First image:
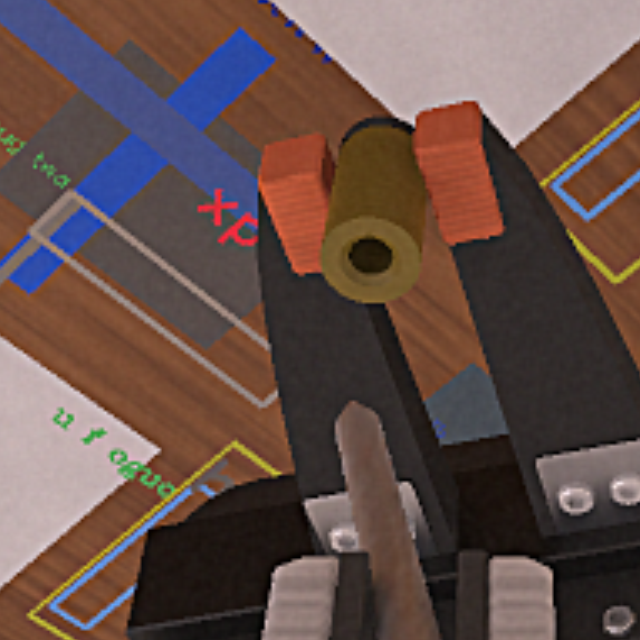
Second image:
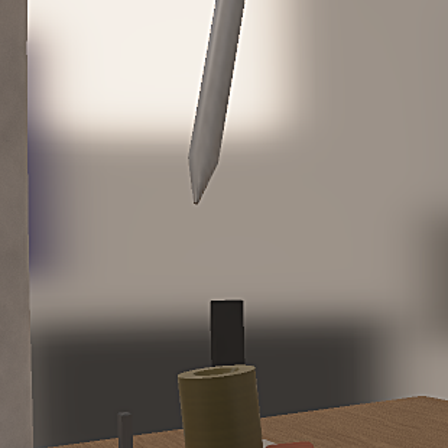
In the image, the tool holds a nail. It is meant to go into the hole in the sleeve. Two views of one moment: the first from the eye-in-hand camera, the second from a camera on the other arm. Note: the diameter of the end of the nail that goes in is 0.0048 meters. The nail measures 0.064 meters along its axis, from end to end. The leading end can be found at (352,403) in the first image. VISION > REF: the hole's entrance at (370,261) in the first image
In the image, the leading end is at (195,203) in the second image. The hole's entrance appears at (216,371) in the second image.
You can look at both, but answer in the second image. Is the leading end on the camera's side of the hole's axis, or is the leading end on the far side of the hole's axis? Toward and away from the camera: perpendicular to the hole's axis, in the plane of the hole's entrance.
camera's side
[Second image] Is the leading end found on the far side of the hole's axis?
no
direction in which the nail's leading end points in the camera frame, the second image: [-0.15, 0.97, -0.18]
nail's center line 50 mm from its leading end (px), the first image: (406,625)
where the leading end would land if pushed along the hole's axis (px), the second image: (213,372)
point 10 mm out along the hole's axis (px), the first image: (363,307)
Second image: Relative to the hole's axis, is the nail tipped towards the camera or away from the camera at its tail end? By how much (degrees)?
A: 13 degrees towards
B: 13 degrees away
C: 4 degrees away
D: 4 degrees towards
B
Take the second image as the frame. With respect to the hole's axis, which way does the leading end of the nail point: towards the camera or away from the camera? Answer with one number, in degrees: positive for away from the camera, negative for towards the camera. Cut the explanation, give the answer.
-13
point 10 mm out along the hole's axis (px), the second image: (209,308)
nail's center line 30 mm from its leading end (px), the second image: (225,30)
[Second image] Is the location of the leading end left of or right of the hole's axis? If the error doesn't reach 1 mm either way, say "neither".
neither
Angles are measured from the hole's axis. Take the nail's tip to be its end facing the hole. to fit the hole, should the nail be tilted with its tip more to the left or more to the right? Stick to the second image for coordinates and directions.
right
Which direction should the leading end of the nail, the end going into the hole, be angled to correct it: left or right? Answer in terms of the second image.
right
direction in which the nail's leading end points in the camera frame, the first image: [-0.19, -0.35, 0.92]
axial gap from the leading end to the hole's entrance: 26.5 mm
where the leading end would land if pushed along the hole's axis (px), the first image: (370,270)
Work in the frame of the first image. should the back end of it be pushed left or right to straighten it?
left
